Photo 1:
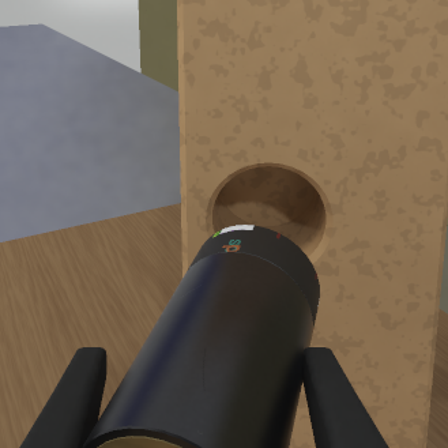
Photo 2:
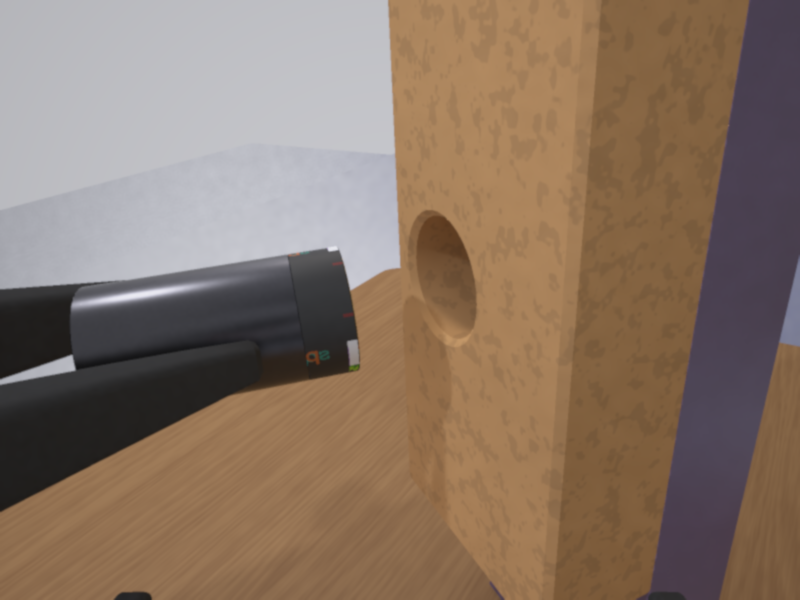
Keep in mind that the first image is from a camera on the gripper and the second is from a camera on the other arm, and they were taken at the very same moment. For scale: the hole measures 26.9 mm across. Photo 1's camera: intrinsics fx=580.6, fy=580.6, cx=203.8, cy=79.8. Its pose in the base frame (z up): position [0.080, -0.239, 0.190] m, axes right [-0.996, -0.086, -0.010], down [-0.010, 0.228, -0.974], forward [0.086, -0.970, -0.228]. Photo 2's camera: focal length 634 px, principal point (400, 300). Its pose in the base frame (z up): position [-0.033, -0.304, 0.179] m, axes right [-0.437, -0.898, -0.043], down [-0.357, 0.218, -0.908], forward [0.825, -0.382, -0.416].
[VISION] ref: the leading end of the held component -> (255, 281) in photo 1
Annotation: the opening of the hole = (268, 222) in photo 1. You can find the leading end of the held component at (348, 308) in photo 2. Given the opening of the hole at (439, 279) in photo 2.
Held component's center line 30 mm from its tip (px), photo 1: (211, 393)
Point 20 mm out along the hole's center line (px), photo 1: (271, 268)
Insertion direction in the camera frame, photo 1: [0.09, -0.23, 0.97]
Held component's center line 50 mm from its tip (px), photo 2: (94, 353)
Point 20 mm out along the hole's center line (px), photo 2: (352, 299)
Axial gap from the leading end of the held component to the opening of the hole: 19.8 mm
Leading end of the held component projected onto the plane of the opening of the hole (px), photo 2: (432, 288)
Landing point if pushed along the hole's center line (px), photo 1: (255, 234)
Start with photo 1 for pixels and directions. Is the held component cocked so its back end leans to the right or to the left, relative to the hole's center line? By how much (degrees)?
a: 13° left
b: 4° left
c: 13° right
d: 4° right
a
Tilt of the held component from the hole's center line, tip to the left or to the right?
Right
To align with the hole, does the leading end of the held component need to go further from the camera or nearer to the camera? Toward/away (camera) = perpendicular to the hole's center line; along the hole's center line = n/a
Nearer
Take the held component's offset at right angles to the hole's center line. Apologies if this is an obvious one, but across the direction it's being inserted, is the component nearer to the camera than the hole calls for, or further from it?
further
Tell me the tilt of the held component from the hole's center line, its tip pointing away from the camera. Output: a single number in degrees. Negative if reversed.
-2
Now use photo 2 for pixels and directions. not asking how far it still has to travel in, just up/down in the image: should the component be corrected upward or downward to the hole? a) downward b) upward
b
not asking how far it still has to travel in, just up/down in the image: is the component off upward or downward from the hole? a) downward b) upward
a
